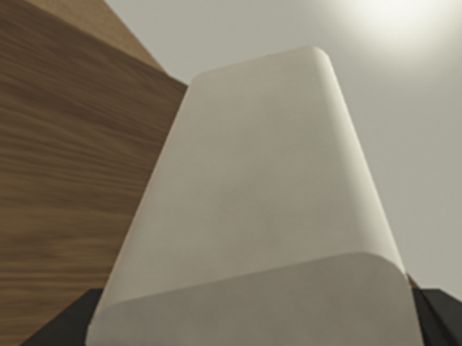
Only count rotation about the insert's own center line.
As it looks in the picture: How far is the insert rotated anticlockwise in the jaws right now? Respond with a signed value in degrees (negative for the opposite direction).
15

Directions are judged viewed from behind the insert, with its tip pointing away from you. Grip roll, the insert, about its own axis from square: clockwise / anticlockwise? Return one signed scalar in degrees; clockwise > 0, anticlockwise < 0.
-15

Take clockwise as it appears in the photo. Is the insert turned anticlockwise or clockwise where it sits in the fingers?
Anticlockwise
